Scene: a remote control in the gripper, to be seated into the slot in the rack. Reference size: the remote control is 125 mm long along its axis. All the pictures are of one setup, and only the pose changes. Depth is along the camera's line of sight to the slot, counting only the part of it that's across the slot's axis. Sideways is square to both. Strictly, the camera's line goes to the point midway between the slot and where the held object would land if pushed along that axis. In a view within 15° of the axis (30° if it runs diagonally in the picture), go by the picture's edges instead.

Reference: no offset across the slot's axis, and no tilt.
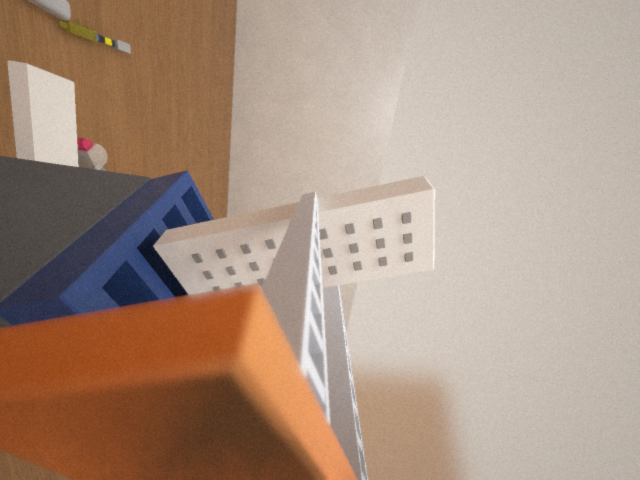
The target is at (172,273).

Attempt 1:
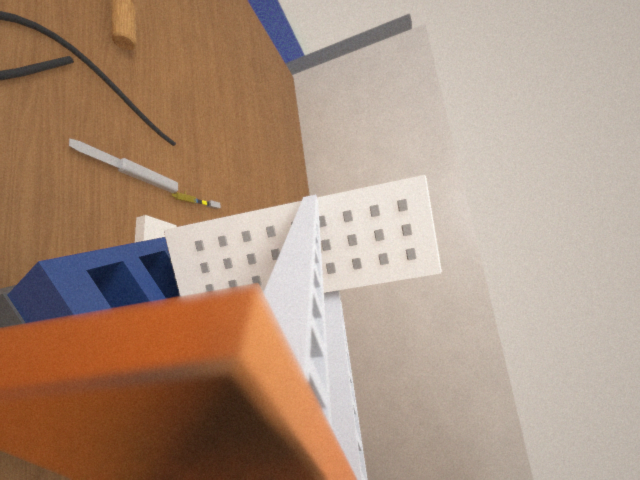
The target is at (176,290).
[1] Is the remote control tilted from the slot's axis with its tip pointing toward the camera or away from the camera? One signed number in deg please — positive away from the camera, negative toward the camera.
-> -4.4
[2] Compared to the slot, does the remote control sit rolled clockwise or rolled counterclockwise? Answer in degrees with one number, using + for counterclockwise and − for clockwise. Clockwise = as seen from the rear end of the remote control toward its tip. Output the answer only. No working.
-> 0.4

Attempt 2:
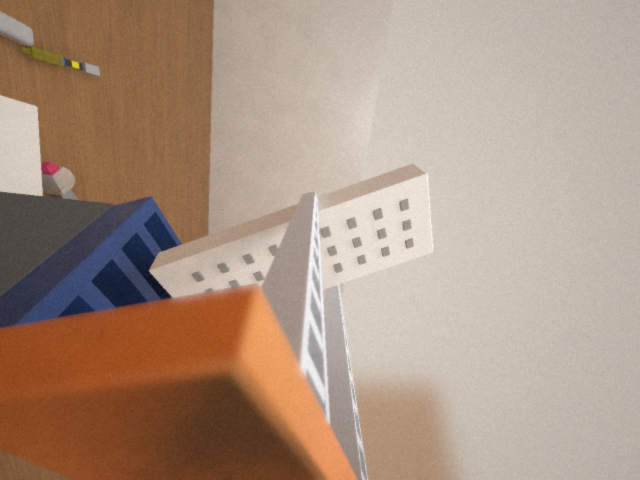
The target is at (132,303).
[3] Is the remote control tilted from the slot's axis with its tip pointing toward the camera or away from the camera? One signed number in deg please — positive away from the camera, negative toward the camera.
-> -2.5
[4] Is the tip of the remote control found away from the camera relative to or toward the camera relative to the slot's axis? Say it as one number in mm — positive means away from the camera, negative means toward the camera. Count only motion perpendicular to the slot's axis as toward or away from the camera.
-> -3.7
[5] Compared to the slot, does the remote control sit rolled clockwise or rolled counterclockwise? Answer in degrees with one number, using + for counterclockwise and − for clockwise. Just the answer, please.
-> 1.3

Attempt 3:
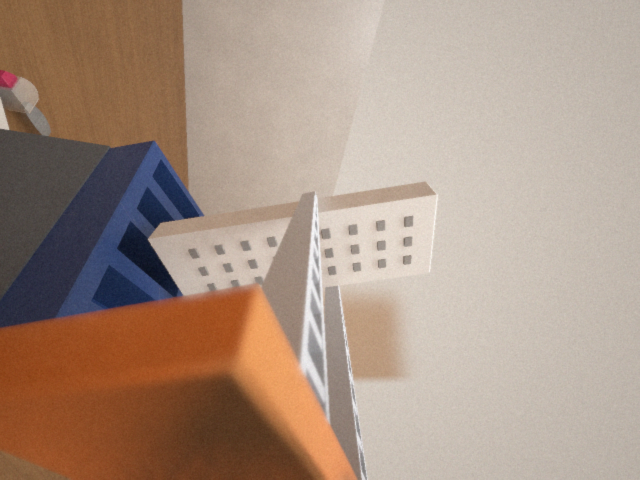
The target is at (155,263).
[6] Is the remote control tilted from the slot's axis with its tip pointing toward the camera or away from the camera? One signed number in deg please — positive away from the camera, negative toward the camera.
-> 0.0
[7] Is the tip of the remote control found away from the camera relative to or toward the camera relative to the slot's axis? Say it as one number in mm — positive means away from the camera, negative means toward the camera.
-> -2.7
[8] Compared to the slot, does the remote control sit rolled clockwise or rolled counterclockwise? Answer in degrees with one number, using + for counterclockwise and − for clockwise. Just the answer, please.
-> -15.3

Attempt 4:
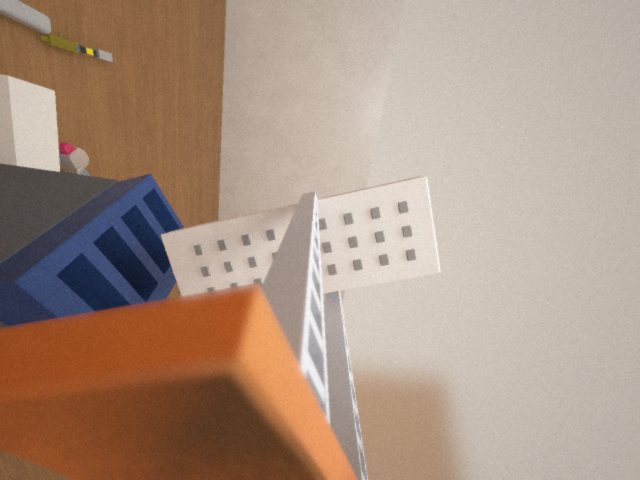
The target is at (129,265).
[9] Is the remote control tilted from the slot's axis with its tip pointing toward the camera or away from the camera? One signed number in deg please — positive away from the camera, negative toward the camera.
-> -0.7
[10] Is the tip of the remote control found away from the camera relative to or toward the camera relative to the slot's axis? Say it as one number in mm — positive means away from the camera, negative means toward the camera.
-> -15.2
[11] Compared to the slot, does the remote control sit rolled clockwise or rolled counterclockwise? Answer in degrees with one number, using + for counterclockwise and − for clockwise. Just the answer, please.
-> -23.9

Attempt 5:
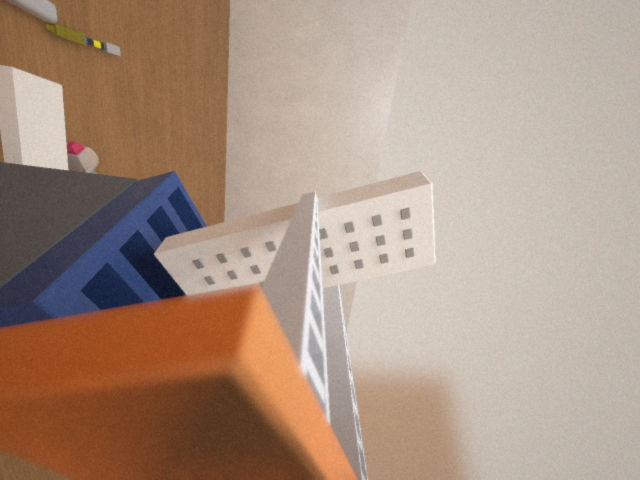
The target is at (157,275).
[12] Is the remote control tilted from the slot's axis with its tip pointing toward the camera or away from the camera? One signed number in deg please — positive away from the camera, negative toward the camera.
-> 0.0
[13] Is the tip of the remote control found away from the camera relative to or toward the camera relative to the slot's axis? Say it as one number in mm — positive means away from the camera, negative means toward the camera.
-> 2.9
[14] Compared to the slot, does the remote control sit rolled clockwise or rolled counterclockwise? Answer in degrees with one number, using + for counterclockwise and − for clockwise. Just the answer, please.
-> 0.0
